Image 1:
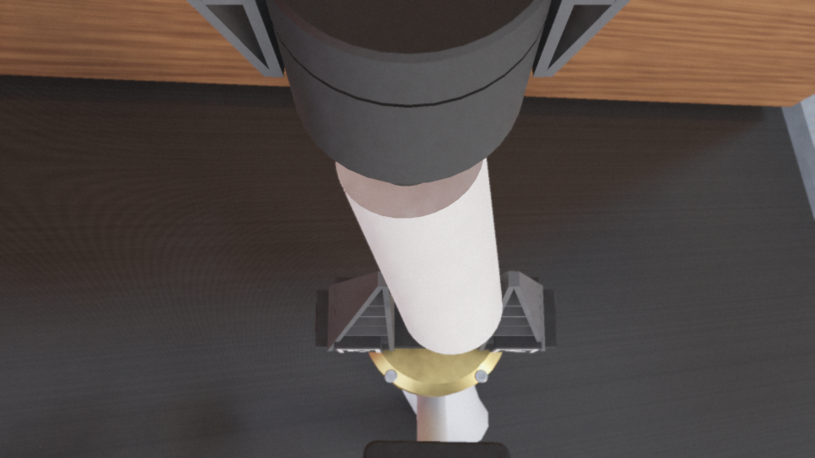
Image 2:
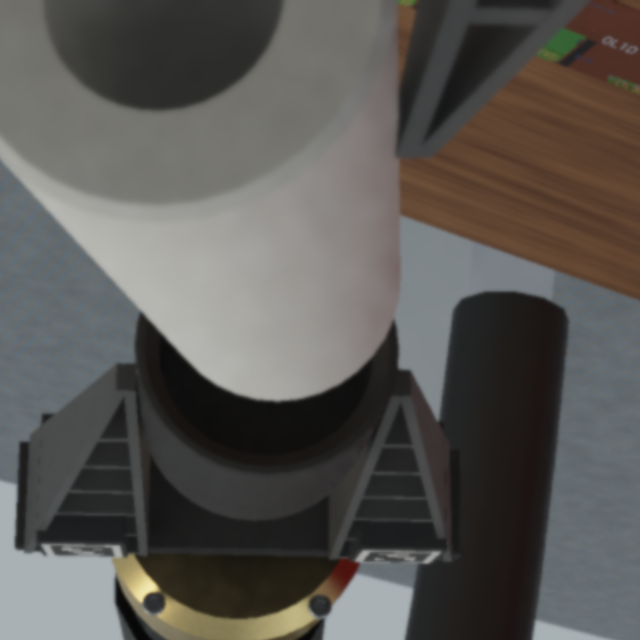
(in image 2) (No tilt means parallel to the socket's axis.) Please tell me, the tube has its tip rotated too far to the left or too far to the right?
Too far to the right.
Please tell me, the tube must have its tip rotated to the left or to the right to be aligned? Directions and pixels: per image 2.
To the left.
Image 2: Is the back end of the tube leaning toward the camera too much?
Yes
